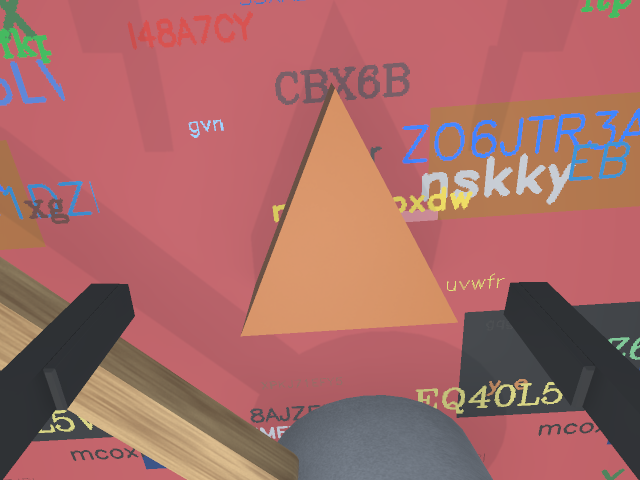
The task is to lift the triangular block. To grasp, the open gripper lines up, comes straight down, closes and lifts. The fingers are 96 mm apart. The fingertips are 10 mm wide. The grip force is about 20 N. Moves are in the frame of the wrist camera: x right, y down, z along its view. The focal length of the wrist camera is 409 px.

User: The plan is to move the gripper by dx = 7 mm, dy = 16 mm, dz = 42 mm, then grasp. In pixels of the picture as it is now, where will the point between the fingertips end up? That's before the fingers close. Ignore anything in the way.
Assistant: [338, 326]

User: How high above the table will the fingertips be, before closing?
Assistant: 18 mm

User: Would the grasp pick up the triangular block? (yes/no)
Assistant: no
